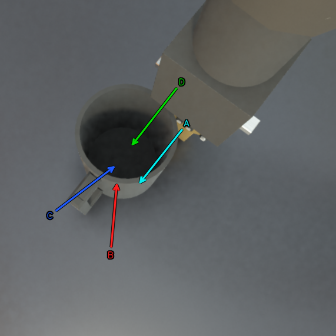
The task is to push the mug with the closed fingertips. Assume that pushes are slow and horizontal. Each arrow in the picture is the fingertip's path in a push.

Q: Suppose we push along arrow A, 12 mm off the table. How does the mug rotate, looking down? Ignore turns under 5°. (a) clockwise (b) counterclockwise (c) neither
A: a
